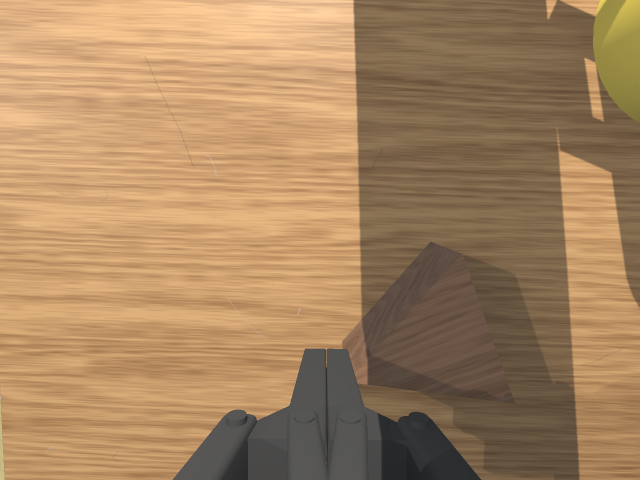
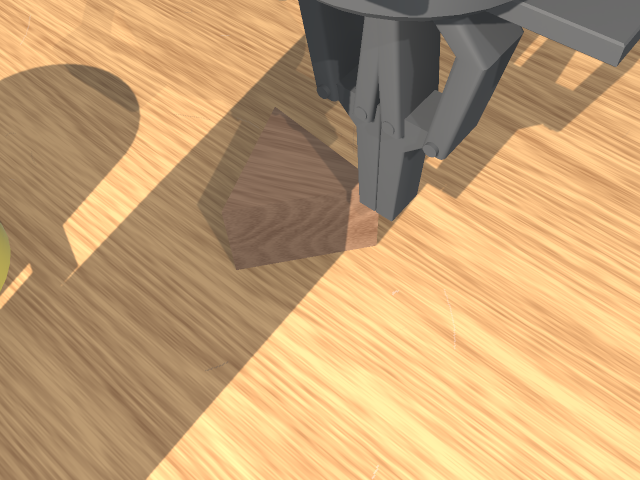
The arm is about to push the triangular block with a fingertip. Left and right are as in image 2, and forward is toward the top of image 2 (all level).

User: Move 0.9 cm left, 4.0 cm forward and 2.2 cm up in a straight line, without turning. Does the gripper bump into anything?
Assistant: No
